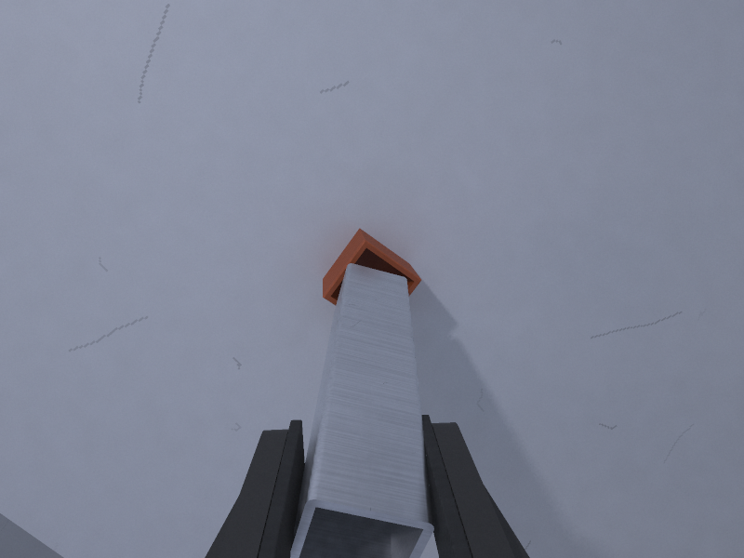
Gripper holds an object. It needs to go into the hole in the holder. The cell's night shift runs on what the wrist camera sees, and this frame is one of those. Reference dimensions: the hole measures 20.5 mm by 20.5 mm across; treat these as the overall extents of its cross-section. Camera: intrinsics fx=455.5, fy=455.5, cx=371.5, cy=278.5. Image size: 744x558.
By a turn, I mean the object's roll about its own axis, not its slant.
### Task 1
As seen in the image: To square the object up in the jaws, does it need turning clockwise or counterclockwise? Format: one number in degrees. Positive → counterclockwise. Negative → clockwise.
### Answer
+16
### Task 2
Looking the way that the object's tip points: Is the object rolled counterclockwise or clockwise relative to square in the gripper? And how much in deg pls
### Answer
Clockwise, 16°
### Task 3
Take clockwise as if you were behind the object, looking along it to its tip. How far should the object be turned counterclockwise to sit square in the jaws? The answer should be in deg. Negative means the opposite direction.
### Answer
+16
